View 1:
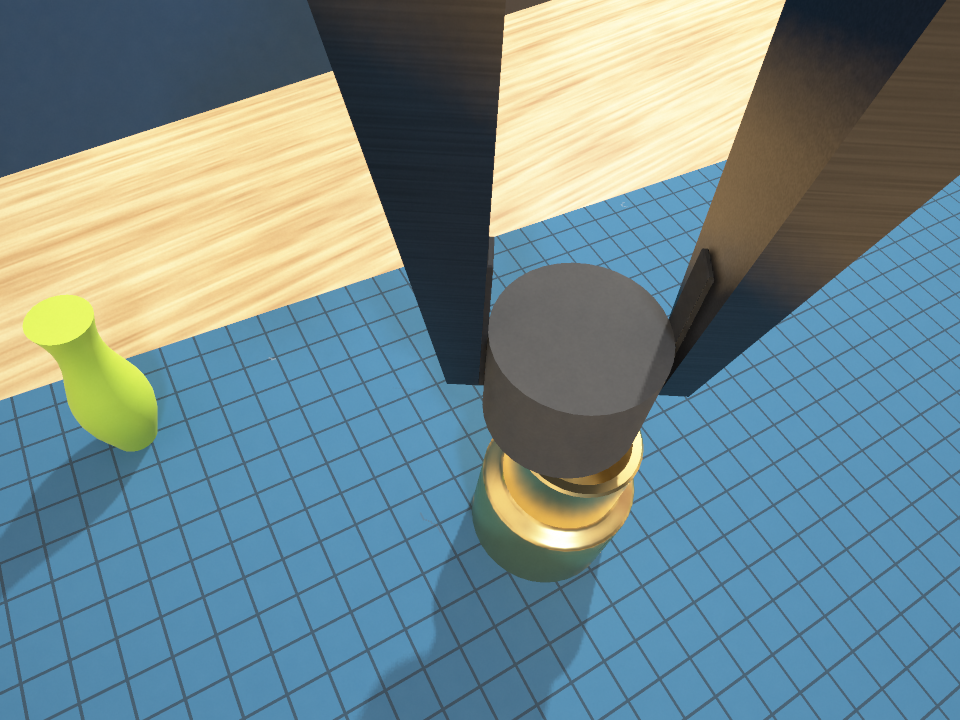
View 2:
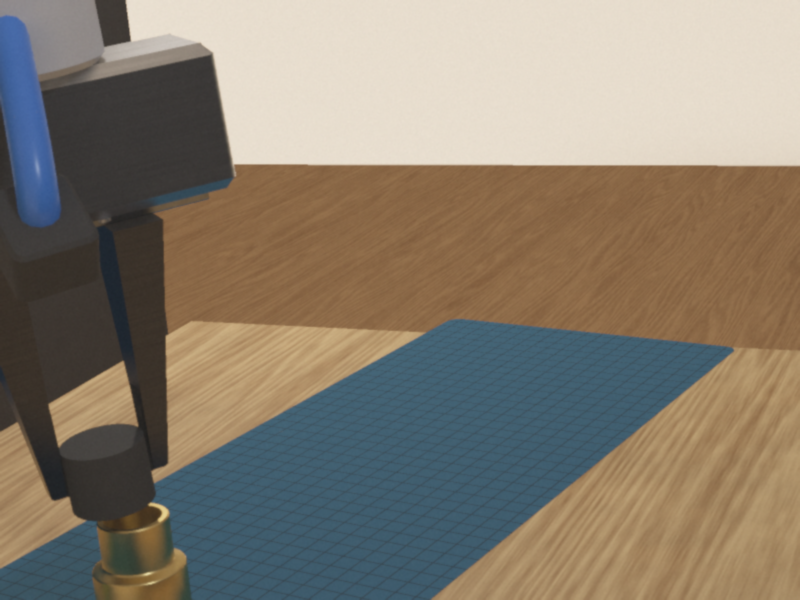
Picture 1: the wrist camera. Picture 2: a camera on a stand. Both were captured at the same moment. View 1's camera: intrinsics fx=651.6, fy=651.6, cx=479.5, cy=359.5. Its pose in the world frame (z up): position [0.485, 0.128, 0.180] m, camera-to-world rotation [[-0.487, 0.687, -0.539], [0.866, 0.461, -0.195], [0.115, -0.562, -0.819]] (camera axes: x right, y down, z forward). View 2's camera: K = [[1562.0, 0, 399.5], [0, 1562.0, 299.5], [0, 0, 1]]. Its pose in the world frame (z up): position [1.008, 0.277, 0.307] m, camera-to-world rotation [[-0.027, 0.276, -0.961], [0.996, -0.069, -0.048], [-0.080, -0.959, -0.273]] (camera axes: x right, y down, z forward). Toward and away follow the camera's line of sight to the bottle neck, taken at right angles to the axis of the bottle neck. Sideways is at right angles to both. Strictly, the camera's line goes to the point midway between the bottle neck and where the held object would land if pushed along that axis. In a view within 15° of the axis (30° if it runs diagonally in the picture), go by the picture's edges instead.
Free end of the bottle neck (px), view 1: (580, 434)
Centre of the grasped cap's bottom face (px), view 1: (560, 405)
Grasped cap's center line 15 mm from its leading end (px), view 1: (571, 369)
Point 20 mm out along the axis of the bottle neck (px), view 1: (603, 389)
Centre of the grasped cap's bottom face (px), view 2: (114, 501)
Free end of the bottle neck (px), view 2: (132, 516)
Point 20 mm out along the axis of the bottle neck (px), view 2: (126, 472)
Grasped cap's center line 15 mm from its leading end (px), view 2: (107, 469)
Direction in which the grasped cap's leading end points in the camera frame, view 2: [0.14, 0.94, 0.32]
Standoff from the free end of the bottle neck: 8 mm
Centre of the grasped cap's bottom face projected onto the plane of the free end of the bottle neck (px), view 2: (116, 518)
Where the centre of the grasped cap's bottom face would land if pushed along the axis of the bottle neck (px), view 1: (553, 421)
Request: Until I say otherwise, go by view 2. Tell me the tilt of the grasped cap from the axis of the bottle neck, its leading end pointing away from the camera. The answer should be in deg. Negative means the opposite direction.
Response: 2
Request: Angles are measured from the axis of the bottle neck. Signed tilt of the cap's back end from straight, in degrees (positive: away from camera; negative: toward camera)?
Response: -2°
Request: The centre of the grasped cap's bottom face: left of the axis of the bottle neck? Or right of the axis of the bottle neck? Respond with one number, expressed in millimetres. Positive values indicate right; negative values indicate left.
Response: -7
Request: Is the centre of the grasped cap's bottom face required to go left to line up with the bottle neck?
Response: No
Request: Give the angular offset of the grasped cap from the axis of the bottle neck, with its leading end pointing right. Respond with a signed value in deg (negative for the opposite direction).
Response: 4
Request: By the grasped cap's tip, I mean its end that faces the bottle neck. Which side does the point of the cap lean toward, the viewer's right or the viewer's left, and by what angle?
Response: The viewer's right, 4°
